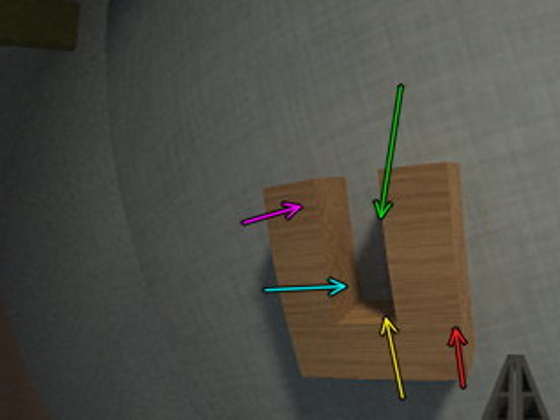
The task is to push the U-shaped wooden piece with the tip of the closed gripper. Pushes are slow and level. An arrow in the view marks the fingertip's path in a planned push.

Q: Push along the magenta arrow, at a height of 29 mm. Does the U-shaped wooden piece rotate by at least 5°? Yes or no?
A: Yes

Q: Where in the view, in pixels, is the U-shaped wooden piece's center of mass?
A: [373, 283]

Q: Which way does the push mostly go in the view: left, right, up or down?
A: right
